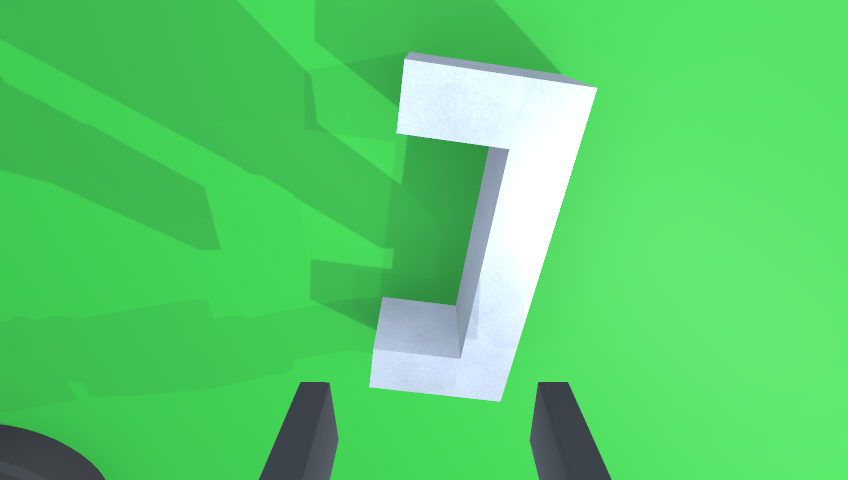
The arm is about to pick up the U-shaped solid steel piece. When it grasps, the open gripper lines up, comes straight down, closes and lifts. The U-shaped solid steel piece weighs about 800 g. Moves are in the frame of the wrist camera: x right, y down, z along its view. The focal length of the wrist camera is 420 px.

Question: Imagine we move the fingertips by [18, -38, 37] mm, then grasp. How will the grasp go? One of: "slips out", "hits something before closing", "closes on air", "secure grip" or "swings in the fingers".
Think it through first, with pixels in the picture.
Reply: Open fingertips: [403, 272] and [556, 271]
Their height above the table: 9 mm
Way in: clear.
The fingers overlap it by 23 mm from their tips.
Width at the pads: 22 mm
Once gripped, the pads press on it head-on.
Weight: about 800 g
Center of mass: [478, 244], 17 mm horizontally from the middle of where it's gripped
The pads can hold that.
Answer: secure grip

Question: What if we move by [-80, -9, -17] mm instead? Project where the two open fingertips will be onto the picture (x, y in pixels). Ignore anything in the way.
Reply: [4, 403] and [232, 403]

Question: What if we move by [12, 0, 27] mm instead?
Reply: [385, 380] and [547, 380]

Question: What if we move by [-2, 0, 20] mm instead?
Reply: [341, 388] and [513, 388]

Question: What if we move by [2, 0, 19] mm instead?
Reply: [352, 389] and [524, 388]

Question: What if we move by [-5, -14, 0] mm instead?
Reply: [318, 365] and [517, 364]
